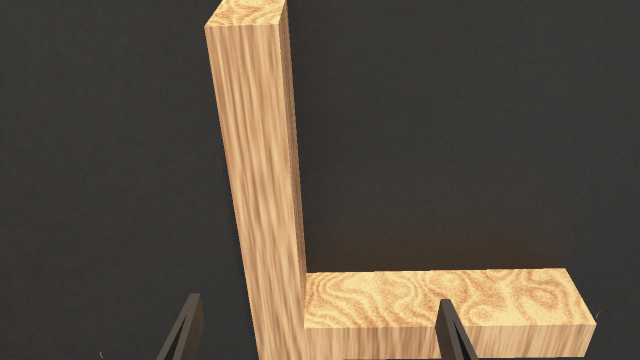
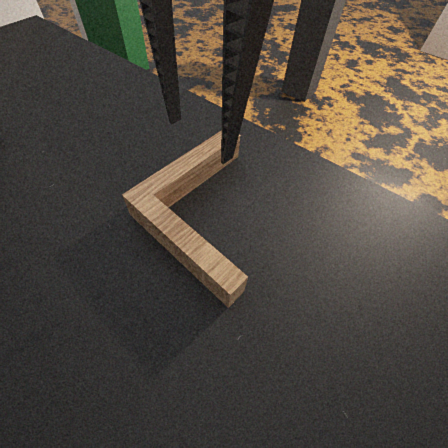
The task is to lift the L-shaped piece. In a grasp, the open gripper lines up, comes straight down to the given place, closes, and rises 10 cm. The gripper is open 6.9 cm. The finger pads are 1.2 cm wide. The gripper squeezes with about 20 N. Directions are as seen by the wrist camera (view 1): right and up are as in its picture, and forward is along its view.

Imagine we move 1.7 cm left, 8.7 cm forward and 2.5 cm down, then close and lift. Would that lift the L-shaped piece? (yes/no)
no

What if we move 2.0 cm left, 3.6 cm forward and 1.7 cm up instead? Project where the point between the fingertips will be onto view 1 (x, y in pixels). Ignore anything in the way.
(265, 239)

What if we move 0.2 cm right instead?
(325, 310)
